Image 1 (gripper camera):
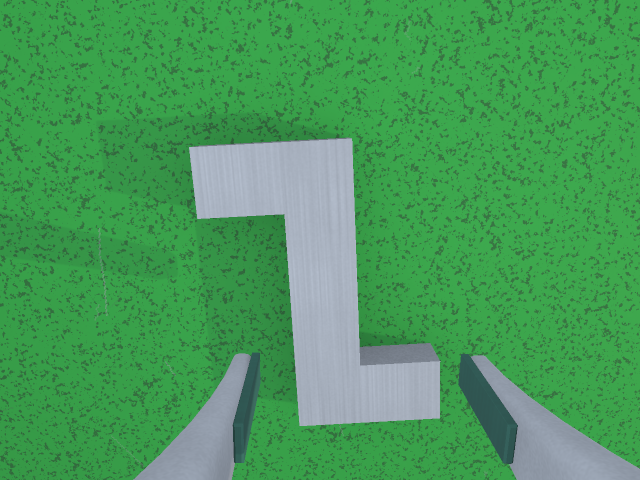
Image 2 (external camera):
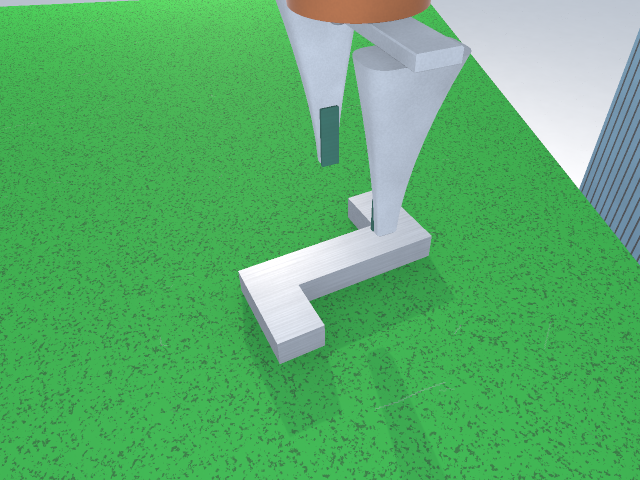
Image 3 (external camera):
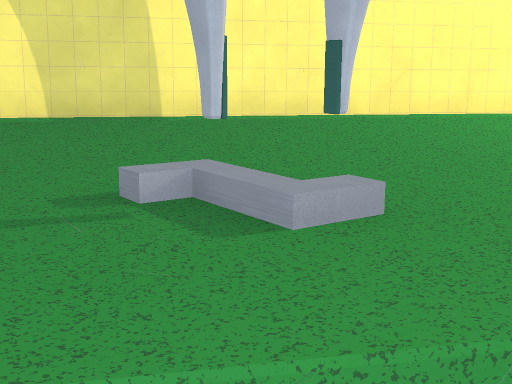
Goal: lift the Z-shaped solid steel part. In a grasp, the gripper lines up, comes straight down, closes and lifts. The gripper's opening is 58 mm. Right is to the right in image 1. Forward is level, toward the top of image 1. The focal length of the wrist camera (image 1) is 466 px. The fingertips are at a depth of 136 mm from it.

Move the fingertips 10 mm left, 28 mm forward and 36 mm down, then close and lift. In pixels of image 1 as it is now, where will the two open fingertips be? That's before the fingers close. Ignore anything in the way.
(240, 243) and (405, 245)

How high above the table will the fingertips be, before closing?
6 mm

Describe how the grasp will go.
It's held firmly, and lifts cleanly.
